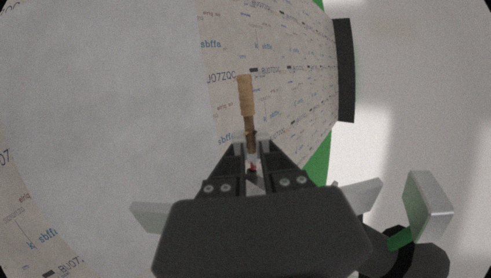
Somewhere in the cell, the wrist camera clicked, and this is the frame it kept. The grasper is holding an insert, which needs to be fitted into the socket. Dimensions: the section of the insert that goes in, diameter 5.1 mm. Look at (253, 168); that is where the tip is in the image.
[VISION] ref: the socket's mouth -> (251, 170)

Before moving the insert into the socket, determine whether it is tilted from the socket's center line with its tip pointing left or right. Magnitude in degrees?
10° right

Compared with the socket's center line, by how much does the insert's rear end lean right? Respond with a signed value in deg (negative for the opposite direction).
-10

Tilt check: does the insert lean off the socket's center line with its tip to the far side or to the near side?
far side

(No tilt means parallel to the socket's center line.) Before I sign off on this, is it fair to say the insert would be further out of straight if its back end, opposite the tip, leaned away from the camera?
No

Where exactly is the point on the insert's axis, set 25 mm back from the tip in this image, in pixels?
(251, 142)

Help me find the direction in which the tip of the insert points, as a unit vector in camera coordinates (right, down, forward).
[0.10, 0.88, 0.46]

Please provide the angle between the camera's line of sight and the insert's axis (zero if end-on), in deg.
52

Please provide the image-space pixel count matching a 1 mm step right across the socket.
1.2

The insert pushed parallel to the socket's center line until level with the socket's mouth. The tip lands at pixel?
(253, 170)

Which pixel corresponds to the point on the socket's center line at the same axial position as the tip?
(252, 168)

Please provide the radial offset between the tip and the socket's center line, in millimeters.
1.6
